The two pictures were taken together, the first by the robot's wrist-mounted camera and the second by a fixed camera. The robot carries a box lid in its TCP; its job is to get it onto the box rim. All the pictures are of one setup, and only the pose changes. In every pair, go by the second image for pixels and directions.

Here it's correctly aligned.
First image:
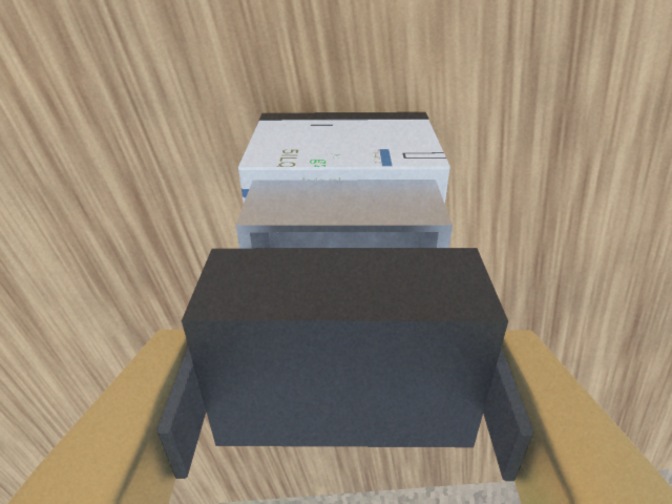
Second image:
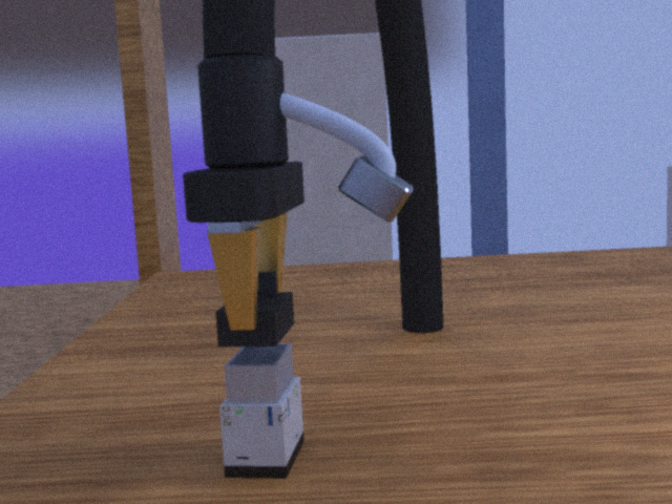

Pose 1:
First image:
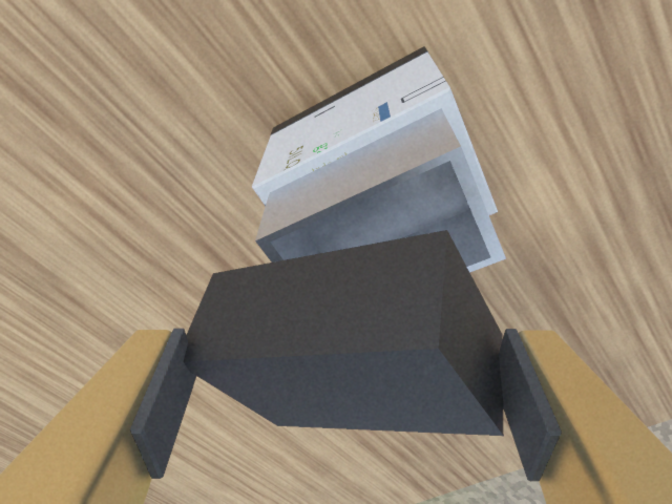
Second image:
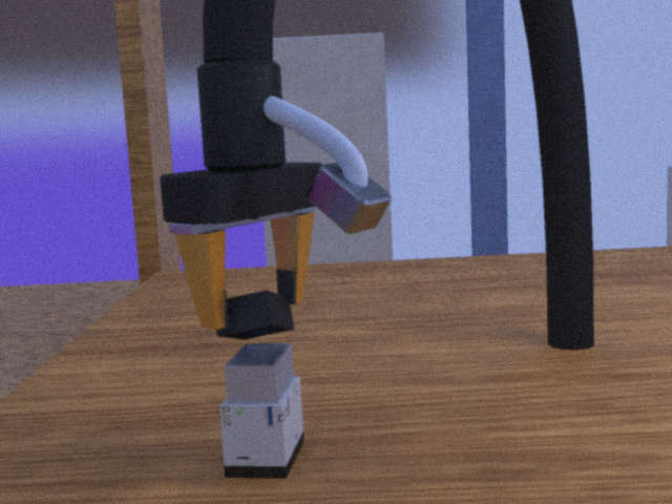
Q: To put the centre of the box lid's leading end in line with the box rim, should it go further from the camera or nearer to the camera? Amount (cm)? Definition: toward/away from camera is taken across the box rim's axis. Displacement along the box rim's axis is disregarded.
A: Nearer, 0.87 cm
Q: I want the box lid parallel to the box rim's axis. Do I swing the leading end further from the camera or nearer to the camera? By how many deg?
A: Further, 20 degrees
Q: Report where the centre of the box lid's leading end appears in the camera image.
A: (257, 333)

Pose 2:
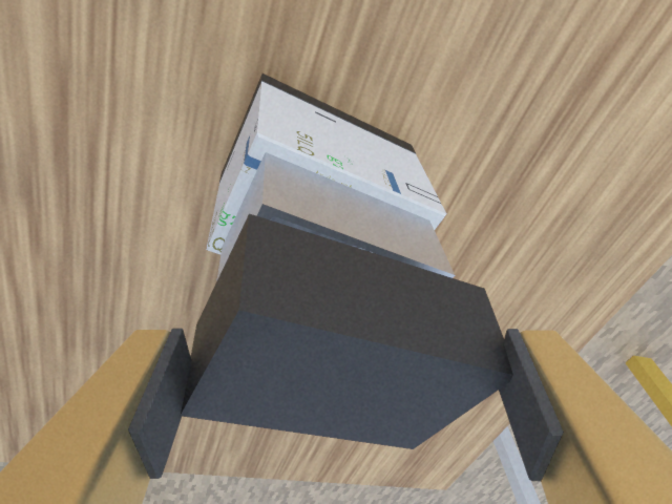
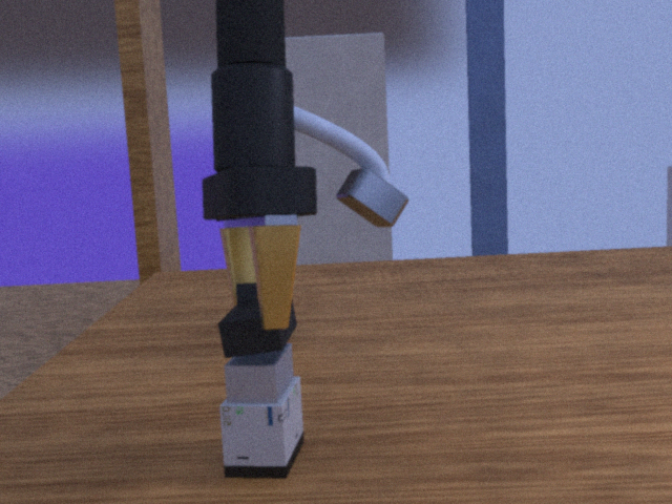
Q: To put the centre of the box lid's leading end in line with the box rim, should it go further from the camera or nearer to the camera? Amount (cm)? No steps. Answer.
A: Nearer, 0.04 cm
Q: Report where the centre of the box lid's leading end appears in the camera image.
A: (262, 341)

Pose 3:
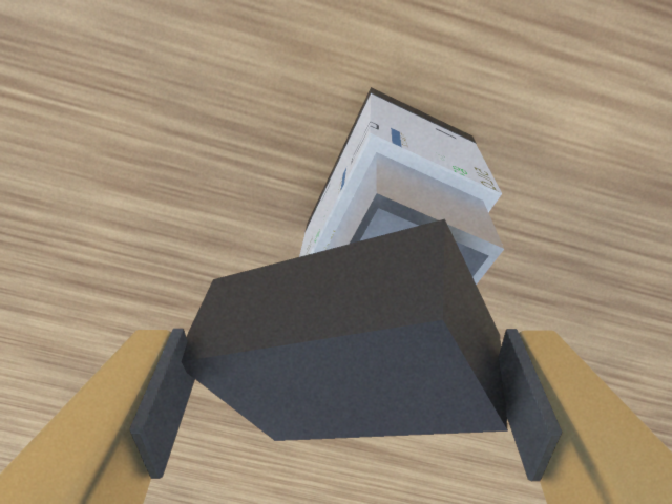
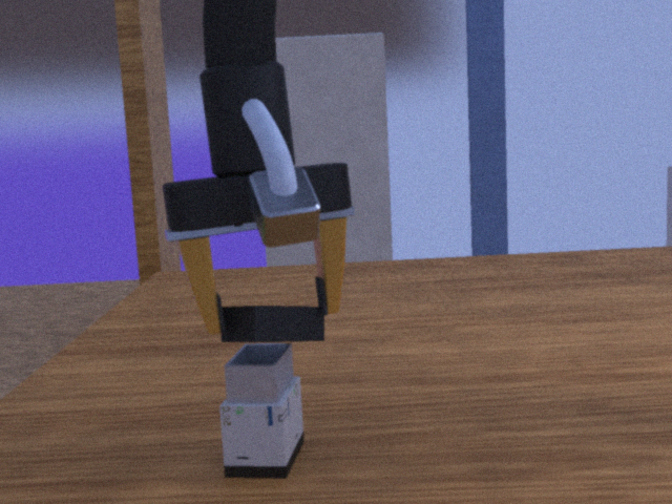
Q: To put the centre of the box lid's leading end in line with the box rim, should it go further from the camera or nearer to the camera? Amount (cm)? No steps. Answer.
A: Further, 0.41 cm
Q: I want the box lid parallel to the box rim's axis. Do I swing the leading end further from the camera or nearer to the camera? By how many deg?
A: Further, 14 degrees
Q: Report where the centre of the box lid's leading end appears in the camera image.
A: (273, 341)
